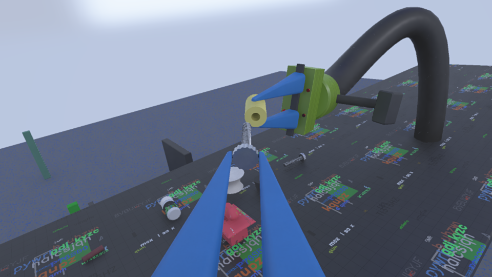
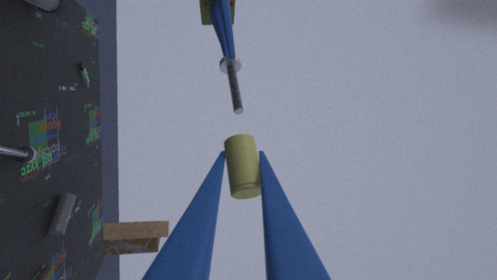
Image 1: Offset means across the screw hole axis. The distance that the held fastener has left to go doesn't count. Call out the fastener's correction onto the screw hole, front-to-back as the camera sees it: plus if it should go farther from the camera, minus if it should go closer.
+4.7 mm
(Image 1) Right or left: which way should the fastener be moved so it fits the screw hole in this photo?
right
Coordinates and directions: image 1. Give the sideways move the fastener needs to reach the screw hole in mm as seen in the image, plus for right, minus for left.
+8.0 mm
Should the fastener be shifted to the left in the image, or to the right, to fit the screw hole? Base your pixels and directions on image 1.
It should be shifted to the right.
